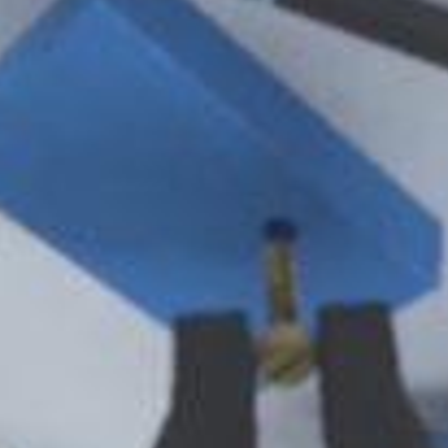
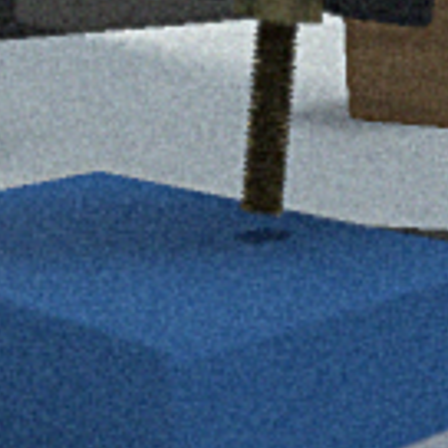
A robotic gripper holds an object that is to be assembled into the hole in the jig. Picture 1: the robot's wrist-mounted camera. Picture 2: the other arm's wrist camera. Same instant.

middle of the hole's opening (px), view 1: (279, 231)
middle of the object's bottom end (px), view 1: (278, 252)
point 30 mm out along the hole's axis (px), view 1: (249, 408)
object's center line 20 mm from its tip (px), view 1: (285, 365)
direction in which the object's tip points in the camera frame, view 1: [-0.06, -0.70, 0.71]
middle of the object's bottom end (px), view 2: (261, 210)
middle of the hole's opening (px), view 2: (262, 236)
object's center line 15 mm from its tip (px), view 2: (276, 37)
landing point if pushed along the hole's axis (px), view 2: (263, 239)
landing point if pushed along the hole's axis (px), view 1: (280, 239)
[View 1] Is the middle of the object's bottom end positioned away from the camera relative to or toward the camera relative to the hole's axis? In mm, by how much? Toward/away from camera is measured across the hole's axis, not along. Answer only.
away, 1.2 mm
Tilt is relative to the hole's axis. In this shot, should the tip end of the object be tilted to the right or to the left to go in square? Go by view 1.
It should be tilted to the right.
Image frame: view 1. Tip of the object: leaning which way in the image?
Left
